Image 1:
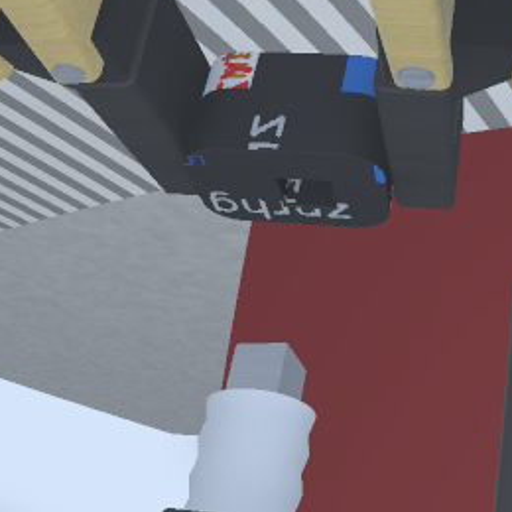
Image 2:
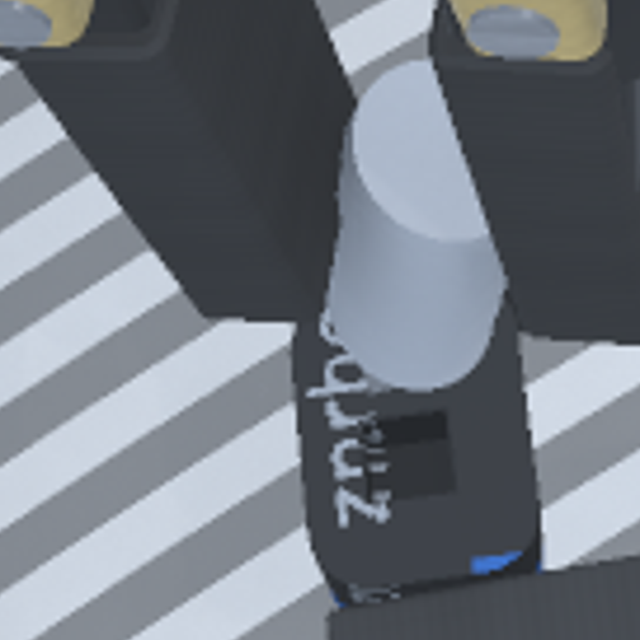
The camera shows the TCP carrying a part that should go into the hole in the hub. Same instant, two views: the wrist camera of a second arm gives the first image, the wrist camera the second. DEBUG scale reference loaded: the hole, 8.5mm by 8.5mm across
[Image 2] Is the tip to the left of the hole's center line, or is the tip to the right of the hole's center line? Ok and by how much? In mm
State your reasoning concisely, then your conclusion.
Tip at (400, 342), hole at (406, 455)
Gap along the axis ≈ 28.1 mm
Pushed straight in, it lands at (424, 449)
Its miss has a component of 18.8 px to the right
Scale that way ≈ 10.19 px/mm
Offset = 18.8 / 10.19 = 1.8 mm
Answer: Right, 1.8 mm
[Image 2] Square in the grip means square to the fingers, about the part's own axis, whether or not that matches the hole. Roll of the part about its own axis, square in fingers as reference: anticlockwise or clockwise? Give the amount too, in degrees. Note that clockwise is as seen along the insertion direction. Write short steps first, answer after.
Across its tip, its midline runs from (358, 354) to (443, 330)
Square in the fingers, that would run from (356, 334) to (444, 349)
So it's rolled about 27° anticlockwise
Answer: Anticlockwise, 27°
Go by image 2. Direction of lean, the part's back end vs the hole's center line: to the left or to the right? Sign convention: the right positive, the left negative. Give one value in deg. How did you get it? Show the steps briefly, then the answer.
Tip at (400, 342)
30 mm back along its center line: (436, 176)
If it were straight, that would be at (366, 185)
The difference has a component of 70.1 px to the right
At about 14.08 px/mm, that's 70.1 / 14.08 = 5.0 mm
Its back end leans asin(5.0 / 30) = 10° that way, so its tip points to the left
Answer: 10
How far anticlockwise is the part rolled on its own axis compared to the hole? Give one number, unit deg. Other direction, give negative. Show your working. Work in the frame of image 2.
Across its tip, its midline runs from (358, 354) to (443, 330)
Matched to the hole, that would run from (356, 345) to (445, 339)
So it's rolled about 12° anticlockwise
Answer: 12
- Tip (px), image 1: (272, 356)
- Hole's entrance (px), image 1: (306, 194)
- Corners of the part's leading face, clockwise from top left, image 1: (238, 343), (286, 342), (305, 368), (258, 369)
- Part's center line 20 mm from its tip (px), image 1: (245, 485)
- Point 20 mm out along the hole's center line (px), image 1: (285, 310)
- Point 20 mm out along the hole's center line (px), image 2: (388, 382)
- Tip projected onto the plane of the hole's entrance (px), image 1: (302, 188)
